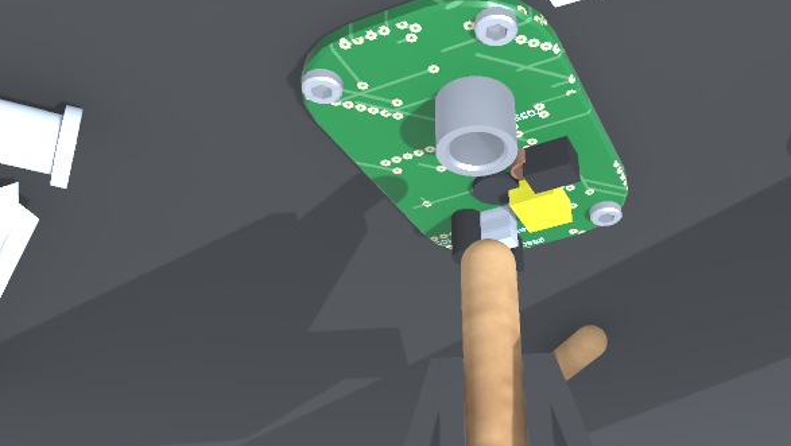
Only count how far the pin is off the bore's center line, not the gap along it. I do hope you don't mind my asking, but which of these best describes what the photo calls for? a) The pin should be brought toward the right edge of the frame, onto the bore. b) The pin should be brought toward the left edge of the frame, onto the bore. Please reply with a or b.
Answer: b

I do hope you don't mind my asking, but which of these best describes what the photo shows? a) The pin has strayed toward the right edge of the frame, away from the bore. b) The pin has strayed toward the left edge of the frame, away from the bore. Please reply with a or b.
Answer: a

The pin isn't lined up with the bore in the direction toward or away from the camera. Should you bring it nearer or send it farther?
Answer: Nearer
